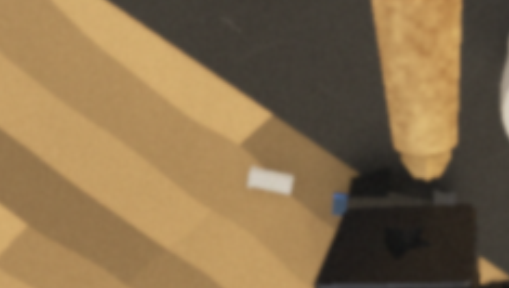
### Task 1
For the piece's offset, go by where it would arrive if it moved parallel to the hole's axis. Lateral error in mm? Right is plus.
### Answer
5.0 mm
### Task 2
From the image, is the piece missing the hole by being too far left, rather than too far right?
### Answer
No
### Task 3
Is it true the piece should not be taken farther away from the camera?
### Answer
Yes
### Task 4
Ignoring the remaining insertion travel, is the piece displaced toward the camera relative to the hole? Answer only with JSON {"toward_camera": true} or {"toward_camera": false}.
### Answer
{"toward_camera": false}
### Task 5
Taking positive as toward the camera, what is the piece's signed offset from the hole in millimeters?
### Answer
-16.4 mm
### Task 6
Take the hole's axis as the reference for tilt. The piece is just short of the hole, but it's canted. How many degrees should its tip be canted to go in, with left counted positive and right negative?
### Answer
-2°
